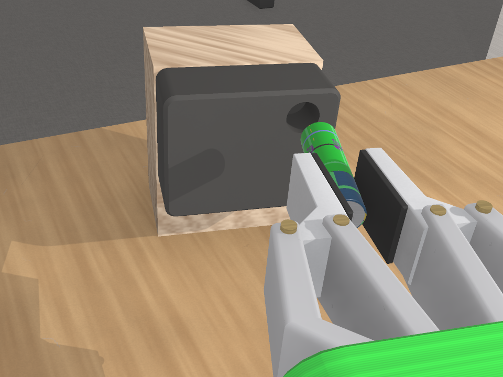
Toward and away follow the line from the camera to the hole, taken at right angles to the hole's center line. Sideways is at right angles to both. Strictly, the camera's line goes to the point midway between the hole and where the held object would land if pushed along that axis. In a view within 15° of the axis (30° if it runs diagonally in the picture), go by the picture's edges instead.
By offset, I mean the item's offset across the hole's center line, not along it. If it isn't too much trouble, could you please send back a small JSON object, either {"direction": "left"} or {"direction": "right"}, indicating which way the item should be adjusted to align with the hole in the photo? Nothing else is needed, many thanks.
{"direction": "left"}
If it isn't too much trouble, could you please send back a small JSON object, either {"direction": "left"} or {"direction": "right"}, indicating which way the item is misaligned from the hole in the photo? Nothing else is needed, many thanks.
{"direction": "right"}
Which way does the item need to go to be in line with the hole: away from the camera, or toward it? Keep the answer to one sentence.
It needs to go away from the camera.
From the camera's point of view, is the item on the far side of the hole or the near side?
The near side
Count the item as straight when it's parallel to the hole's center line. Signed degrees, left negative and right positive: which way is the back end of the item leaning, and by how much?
-8°
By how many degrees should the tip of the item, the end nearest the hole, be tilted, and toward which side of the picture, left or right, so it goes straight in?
8° to the left
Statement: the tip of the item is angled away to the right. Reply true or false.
true
